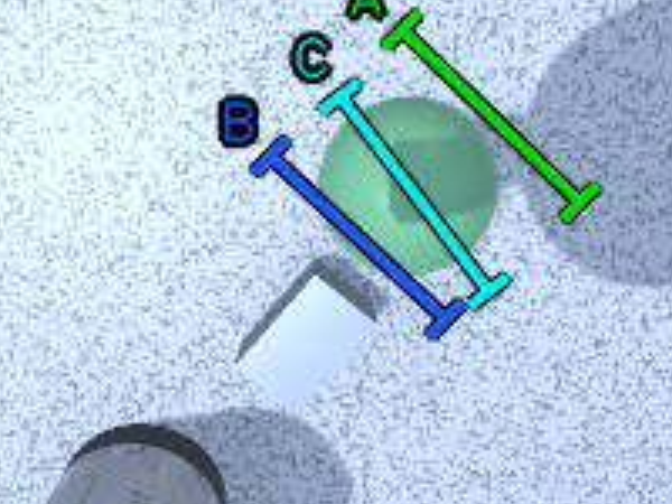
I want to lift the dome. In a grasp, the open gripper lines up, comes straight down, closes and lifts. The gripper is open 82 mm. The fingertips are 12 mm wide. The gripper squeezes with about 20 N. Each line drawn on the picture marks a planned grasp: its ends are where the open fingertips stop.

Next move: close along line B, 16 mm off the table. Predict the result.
It slips out of the fingers as they lift.
